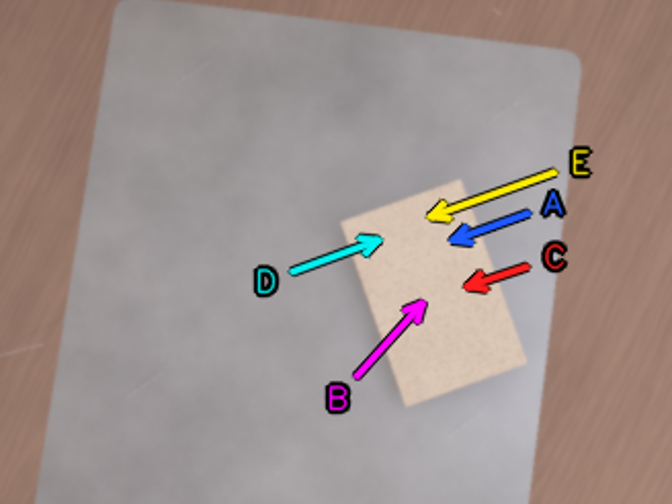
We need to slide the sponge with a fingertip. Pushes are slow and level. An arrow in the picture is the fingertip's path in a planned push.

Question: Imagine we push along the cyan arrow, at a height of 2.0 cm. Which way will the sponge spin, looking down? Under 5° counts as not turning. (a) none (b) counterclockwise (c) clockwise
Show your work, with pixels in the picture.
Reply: The push goes from (292, 271) to (378, 240).
In the picture, it goes mostly right.
The center of mass is at (436, 294).
The push's line passes above the center of mass.
Pushing right, above the center of mass, turns it clockwise.
Answer: c
